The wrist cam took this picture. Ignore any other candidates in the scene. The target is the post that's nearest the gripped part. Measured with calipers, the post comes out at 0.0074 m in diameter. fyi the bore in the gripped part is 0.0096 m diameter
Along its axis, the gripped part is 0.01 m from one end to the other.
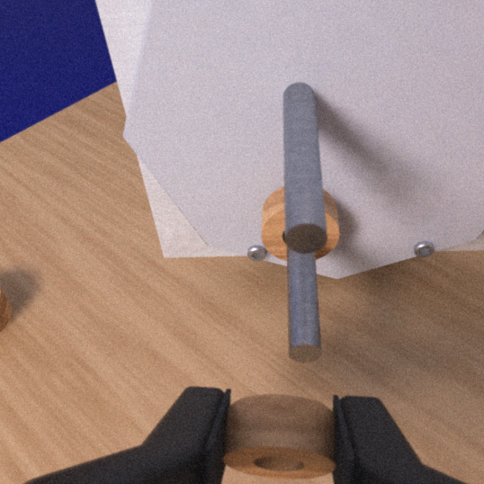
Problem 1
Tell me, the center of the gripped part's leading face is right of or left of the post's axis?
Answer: left

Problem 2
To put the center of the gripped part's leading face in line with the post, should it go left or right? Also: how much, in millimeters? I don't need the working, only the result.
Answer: 5.3 mm right

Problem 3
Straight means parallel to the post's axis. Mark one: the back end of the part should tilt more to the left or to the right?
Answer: right

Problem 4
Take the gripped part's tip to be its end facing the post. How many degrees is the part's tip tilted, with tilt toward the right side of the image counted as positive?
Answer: 2.8°

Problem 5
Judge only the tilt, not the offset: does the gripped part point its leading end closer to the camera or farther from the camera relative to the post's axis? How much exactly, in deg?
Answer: 7.3 degrees closer

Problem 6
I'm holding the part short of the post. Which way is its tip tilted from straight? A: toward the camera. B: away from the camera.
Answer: A

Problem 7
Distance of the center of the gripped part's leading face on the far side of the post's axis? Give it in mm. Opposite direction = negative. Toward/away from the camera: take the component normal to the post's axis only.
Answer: -4.0

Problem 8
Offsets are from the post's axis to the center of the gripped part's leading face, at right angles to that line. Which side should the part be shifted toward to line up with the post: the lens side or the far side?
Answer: the far side
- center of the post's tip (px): (305,353)
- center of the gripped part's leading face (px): (280,414)
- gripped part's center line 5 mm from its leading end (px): (279,439)
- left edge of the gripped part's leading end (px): (228,411)
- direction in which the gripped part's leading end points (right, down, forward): [0.08, -0.82, 0.57]
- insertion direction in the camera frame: [0.04, -0.74, 0.68]
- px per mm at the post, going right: 4.5
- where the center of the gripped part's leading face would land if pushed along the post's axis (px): (280,343)
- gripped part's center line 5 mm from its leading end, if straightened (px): (281,438)
